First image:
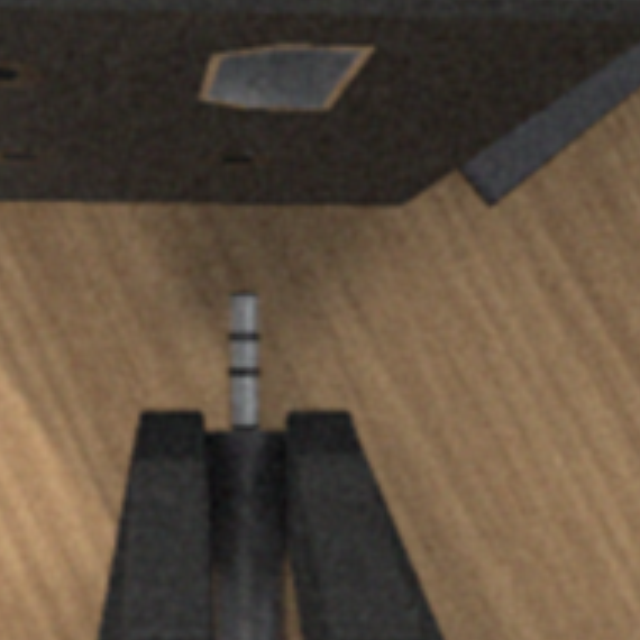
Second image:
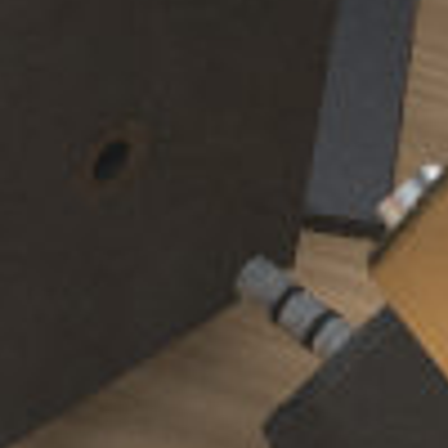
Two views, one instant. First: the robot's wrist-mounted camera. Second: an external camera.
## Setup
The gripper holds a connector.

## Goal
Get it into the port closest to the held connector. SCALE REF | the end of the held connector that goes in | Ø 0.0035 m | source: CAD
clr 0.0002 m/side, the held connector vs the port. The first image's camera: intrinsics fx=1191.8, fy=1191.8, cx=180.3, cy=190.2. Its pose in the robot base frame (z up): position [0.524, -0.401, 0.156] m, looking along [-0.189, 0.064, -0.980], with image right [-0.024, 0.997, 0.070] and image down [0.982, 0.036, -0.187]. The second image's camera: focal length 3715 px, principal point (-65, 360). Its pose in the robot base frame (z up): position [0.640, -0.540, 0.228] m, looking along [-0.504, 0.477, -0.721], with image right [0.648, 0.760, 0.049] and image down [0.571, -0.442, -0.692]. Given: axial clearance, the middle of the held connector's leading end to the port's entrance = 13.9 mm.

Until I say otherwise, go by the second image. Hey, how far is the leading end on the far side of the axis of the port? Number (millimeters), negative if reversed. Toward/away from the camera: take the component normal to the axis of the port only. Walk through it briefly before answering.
The second image: leading end at (246, 272), port at (110, 160)
The first image: leading end at (243, 293), port at (234, 159)
Let g be the gap along the axis, d the offset away from the second image's camera, and s the offset downward in the second image
s ≈ 0.4 mm
In the second image it looks 13.2 mm out along the axis: 0.87 g + 0.49 d = 13.2
In the first image it looks 0.8 mm across the axis (right is positive): 0.53 d - 0.85 s = 0.8
Solving: g = 14.0 mm, d = 2.2 mm
Final answer: +2.2

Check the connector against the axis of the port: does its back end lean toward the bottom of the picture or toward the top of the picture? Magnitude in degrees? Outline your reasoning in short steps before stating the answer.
Leading end at (246, 272)
10 mm back along its center line: (341, 346)
If it were straight, that would be at (341, 346)
The difference has a component of 0.0 px toward the top of the picture
At about 13.54 px/mm, that's 0.0 / 13.54 = 0.0 mm
Its back end leans asin(0.0 / 10) = 0° that way
Final answer: 0 deg
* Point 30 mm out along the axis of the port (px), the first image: (236, 450)
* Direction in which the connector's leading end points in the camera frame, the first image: [0.00, -0.98, 0.19]
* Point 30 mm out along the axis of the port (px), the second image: (395, 380)
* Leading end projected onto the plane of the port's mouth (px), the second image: (118, 173)
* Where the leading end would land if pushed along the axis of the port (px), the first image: (242, 163)
